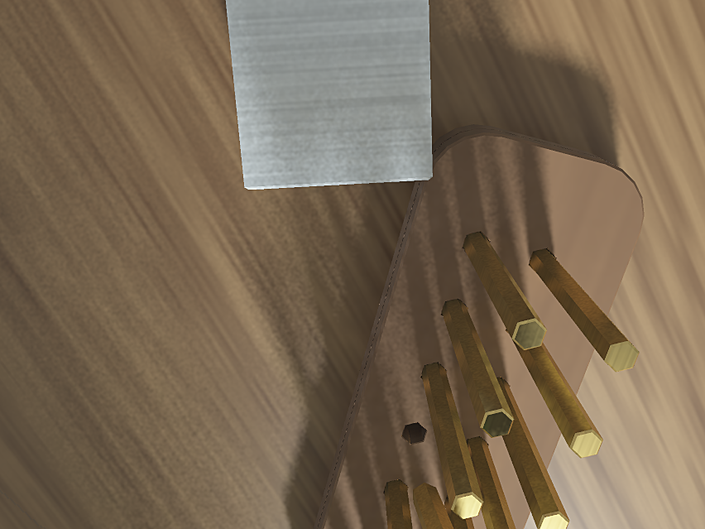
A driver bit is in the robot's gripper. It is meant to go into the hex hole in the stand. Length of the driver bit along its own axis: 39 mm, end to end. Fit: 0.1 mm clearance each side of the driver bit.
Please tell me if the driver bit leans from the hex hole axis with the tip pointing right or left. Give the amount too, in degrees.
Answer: left, 7°

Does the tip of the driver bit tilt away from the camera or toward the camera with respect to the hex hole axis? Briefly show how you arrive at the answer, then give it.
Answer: If it were straight, the driver bit would be seen about 38° from end-on
It's seen about 34° from end-on
Its tail end leans 38 - 34 = 4° toward the camera, so its tip points away from the camera
So: away

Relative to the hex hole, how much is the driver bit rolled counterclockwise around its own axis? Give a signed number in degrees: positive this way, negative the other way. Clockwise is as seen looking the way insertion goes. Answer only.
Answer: 16
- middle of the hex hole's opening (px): (414, 433)
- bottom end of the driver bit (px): (424, 493)
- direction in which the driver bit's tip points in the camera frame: [-0.11, -0.17, 0.98]
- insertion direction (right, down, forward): [-0.01, -0.28, 0.96]
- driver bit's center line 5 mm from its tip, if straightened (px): (428, 516)
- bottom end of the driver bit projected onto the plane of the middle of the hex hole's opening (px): (414, 433)
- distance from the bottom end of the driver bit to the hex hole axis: 0.1 mm
